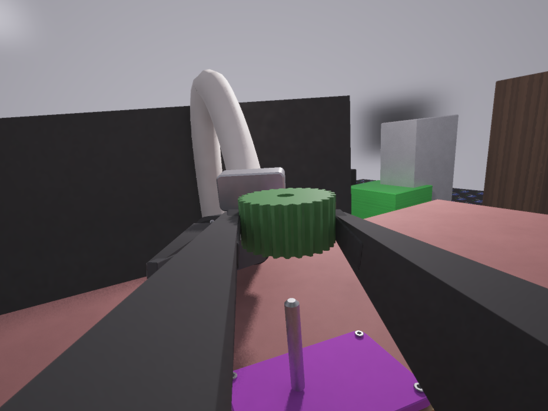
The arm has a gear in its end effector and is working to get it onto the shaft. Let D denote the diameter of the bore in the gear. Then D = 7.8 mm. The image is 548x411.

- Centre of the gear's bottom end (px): (287, 241)
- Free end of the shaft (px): (291, 300)
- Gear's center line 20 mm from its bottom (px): (285, 199)
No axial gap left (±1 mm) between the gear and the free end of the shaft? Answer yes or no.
No
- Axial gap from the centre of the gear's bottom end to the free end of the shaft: 32.1 mm
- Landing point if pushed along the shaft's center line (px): (291, 301)
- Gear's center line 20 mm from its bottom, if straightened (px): (284, 199)
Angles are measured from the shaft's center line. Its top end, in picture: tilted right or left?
right
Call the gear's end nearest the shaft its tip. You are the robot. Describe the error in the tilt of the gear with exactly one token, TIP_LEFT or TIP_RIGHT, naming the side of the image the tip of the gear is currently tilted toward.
TIP_LEFT
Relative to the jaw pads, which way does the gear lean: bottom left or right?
Right
